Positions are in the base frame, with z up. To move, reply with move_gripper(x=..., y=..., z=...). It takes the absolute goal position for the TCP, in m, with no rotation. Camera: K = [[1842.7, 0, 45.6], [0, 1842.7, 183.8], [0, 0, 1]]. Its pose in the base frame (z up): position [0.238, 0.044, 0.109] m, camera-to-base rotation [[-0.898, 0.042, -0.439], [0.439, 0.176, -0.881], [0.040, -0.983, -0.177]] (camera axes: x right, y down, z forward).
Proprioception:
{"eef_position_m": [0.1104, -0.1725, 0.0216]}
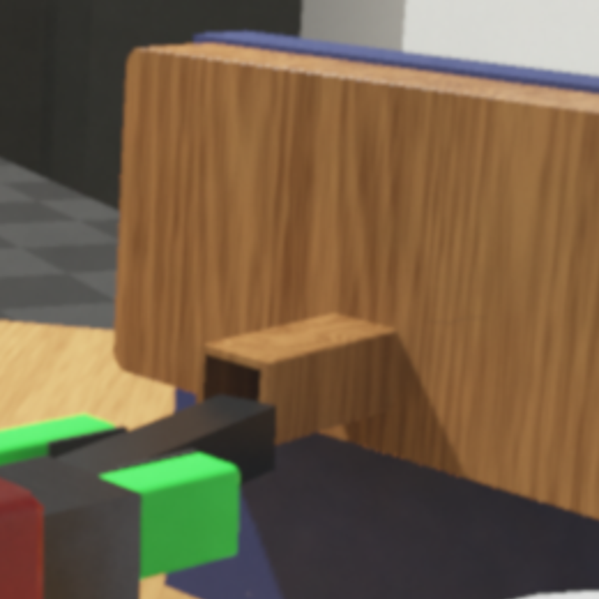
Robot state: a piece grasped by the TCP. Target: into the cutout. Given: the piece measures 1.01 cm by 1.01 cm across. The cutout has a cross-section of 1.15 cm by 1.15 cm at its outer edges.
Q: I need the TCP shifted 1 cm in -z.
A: move_gripper(x=0.1104, y=-0.1725, z=0.0116)
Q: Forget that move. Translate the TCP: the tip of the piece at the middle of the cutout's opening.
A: move_gripper(x=0.1100, y=-0.1784, z=0.0255)
